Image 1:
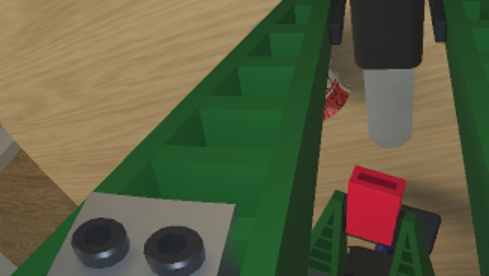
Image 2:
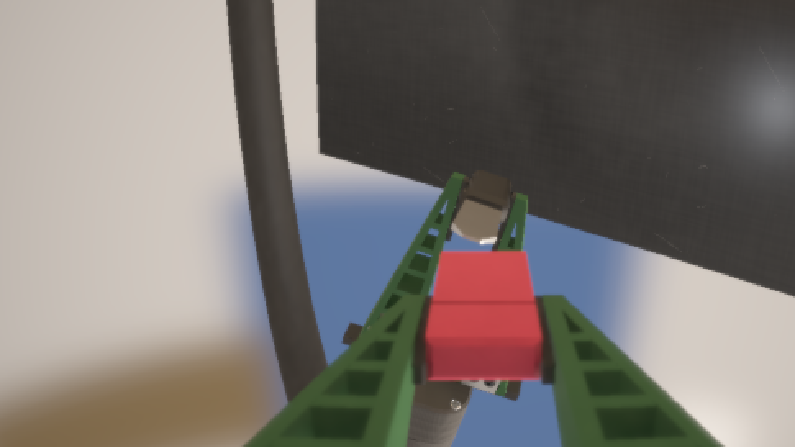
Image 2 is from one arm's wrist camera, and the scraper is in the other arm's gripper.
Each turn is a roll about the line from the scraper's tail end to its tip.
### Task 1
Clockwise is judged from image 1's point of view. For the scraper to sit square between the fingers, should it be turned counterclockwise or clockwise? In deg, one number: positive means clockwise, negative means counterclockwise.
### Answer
0.0
